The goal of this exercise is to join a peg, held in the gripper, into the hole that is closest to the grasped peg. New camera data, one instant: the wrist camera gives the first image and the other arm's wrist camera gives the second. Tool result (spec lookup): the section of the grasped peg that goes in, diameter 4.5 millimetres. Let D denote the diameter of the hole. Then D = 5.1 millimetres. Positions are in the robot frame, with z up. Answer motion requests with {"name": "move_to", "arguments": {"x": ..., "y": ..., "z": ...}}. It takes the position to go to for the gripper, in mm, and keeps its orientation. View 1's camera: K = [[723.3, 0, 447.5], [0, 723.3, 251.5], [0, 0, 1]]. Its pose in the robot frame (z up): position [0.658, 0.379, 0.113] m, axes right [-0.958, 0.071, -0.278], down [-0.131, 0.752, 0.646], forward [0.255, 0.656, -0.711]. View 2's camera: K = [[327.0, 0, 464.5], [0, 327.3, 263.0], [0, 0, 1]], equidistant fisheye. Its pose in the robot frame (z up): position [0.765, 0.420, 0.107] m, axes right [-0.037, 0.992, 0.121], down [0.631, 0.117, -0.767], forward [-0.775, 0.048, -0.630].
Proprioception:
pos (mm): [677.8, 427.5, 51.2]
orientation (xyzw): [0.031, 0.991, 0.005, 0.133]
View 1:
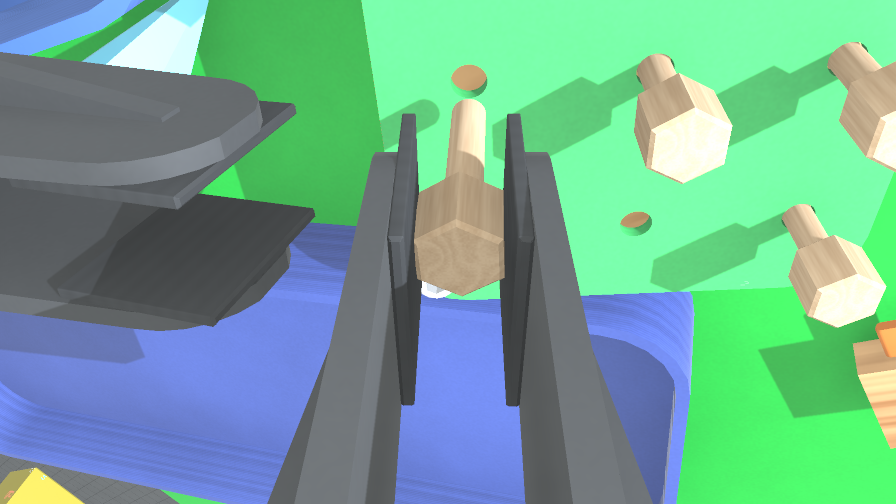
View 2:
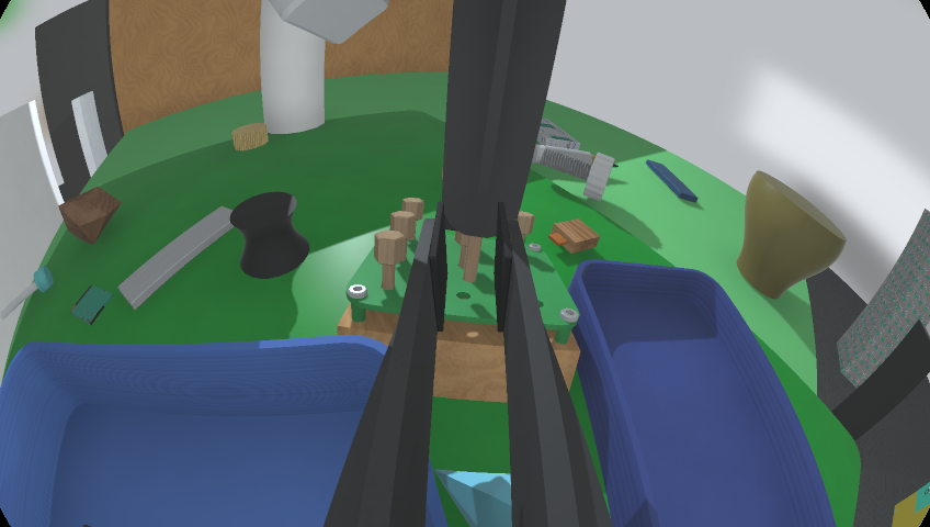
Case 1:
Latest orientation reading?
[0.031, 0.991, 0.005, 0.133]

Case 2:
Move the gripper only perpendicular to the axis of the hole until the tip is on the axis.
{"name": "move_to", "arguments": {"x": 677.7, "y": 426.4, "z": 51.2}}
